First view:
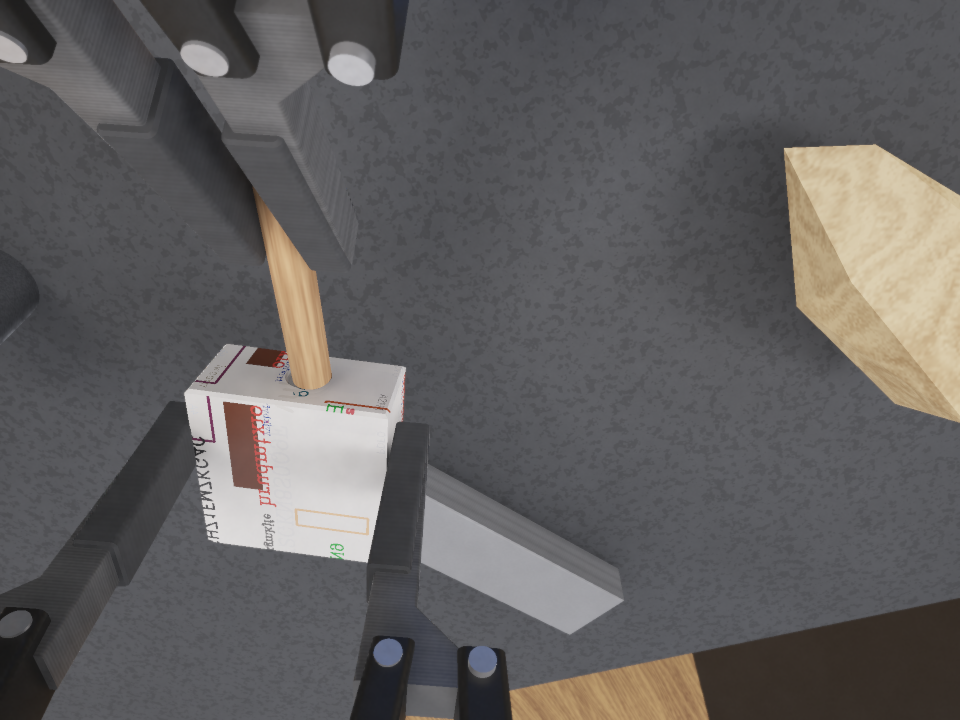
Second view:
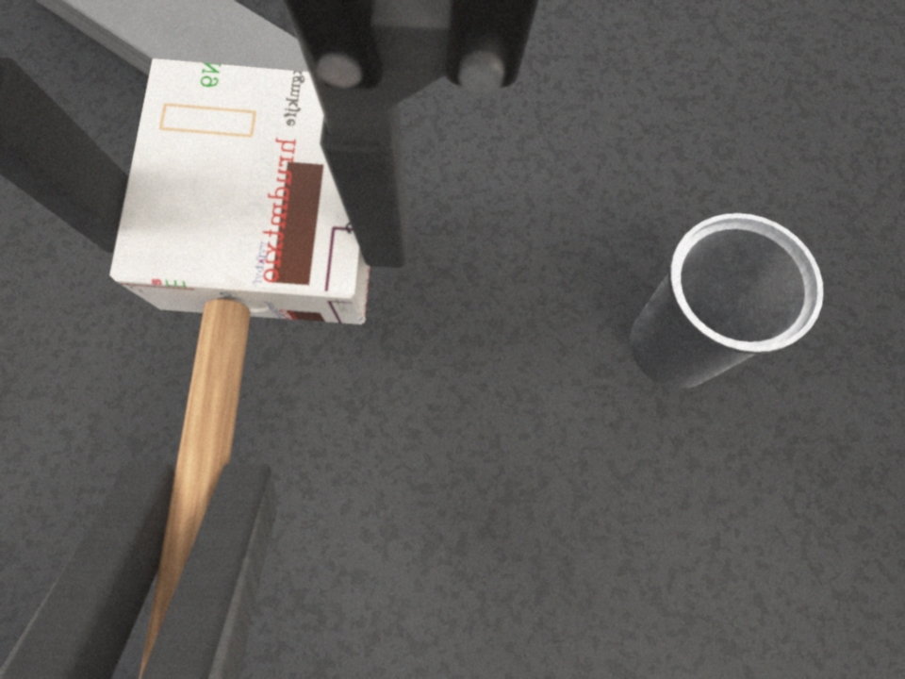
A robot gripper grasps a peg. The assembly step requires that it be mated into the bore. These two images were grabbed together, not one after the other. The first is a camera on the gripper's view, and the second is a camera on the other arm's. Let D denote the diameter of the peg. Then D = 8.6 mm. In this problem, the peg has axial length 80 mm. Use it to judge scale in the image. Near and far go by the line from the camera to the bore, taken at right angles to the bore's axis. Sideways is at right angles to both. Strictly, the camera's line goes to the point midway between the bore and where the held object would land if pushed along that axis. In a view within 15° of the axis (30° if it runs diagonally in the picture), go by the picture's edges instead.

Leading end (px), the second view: (228, 307)
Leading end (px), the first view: (312, 378)
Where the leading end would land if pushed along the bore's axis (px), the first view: (312, 383)
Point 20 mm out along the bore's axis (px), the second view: (227, 404)
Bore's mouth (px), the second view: (242, 304)
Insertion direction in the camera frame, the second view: [0.06, -0.97, 0.22]
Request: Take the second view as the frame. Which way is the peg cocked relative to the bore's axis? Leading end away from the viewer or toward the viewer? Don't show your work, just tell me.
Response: Away
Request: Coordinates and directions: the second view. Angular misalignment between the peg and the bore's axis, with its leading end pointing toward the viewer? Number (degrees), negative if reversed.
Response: -10
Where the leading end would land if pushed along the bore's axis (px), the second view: (229, 300)
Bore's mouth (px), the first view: (308, 375)
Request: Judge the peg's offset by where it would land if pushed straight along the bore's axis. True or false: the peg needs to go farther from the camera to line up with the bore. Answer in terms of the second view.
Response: True
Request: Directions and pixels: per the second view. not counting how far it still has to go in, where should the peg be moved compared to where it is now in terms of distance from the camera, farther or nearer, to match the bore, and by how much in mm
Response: farther, 2.0 mm
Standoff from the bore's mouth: 1.4 mm
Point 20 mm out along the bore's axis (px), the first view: (305, 297)
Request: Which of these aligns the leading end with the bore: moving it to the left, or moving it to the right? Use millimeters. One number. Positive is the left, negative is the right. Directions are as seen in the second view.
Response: -2.5
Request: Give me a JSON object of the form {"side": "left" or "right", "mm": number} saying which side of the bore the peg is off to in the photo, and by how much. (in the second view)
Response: {"side": "left", "mm": 2.5}
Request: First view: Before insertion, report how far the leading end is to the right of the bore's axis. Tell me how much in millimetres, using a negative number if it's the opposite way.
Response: 0.8
